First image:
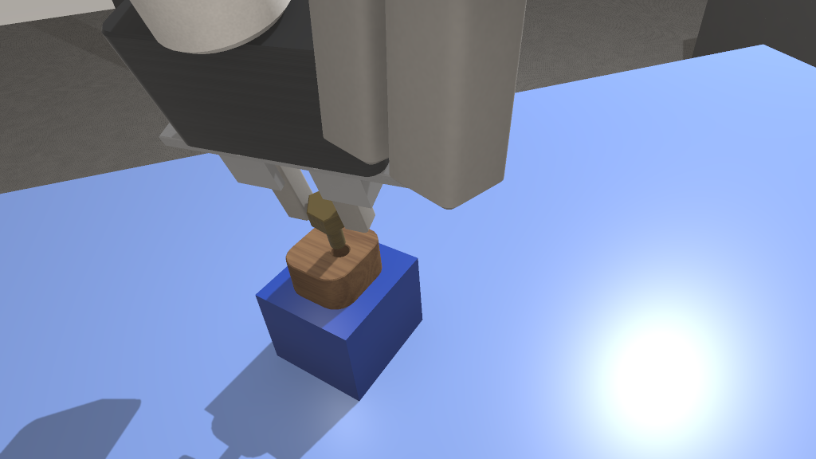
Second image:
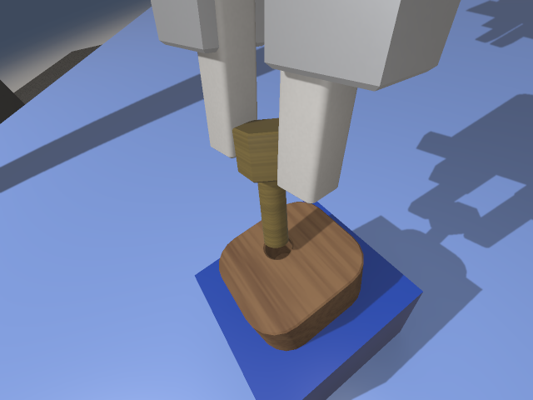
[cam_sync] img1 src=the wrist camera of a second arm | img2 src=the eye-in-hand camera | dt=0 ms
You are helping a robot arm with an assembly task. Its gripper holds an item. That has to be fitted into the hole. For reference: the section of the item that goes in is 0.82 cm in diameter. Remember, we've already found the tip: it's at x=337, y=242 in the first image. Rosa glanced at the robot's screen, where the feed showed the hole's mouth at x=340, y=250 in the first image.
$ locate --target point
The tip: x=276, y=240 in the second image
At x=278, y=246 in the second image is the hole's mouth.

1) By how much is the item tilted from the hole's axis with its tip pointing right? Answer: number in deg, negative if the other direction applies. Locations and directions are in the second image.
-12

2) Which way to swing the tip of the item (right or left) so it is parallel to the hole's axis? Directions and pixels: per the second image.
Right

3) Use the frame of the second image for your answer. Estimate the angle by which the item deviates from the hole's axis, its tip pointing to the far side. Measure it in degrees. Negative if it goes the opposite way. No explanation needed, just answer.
-18

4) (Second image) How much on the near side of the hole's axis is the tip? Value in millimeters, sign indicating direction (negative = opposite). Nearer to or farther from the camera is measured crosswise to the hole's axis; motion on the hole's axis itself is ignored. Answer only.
0.8

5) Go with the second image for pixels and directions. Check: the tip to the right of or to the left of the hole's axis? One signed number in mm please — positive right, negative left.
0.1
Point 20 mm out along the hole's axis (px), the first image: x=334, y=220
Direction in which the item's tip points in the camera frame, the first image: [0.03, 0.48, 0.88]
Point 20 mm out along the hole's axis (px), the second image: x=265, y=211
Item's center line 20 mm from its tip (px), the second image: x=271, y=186
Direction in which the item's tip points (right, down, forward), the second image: [0.08, 0.87, 0.48]
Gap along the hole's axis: 5.2 mm
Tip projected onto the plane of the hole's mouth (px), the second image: x=279, y=247
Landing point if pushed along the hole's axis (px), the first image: x=339, y=249

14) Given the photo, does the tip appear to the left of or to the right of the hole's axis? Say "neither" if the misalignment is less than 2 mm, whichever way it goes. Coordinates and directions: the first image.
neither

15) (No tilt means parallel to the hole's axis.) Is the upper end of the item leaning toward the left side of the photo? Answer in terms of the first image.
Yes
